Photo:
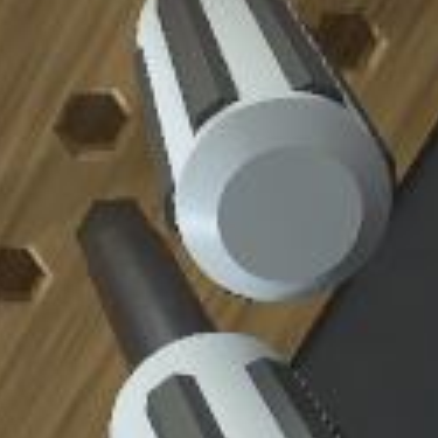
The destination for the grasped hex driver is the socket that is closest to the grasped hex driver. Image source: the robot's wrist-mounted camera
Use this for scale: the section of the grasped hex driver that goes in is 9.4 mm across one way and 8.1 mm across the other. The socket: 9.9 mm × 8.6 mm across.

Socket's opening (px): (95, 124)
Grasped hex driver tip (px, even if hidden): (113, 230)
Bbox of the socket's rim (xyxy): [62, 94, 128, 154]
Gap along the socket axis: 39.6 mm
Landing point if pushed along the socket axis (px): (100, 126)
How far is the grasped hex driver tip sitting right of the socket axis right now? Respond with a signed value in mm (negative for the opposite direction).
0.7
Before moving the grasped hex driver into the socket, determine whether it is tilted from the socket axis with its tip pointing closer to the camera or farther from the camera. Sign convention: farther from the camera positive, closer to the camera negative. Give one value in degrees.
1
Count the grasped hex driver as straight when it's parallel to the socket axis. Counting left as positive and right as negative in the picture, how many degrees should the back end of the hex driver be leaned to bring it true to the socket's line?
7°
